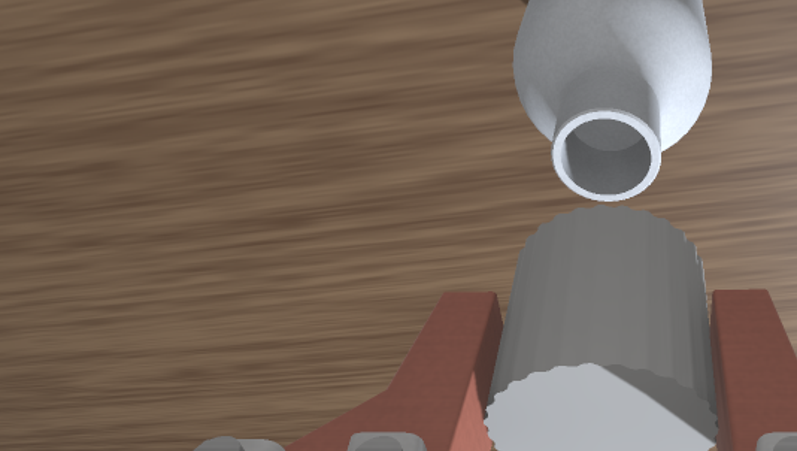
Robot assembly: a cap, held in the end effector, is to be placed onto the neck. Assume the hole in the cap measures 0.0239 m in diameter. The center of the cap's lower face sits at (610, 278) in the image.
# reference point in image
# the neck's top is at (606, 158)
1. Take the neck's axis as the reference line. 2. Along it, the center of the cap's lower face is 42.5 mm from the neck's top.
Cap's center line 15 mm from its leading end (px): (605, 359)
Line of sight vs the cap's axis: 45°
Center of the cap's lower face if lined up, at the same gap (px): (594, 312)

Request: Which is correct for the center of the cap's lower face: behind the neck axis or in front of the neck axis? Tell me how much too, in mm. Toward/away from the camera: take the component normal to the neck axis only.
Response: 8 mm in front

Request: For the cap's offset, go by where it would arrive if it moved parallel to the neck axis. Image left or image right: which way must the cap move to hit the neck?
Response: Image left

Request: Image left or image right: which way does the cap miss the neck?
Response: Image right
